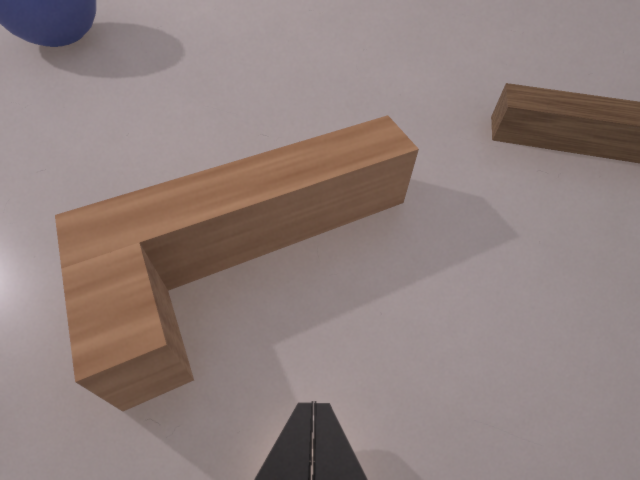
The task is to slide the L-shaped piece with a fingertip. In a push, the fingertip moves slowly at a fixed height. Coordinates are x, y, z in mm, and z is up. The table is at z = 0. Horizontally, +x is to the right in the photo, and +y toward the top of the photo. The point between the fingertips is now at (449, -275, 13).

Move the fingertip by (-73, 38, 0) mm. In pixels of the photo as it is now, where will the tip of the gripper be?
(116, 300)

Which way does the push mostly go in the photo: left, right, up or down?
left

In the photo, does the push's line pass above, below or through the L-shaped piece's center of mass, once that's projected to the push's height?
Below it

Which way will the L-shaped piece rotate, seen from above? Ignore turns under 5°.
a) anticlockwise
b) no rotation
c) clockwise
c

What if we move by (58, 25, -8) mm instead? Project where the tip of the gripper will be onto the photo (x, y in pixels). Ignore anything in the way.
(470, 344)

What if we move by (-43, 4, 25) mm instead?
(155, 375)

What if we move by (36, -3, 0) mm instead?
(428, 422)

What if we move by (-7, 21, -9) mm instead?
(294, 354)
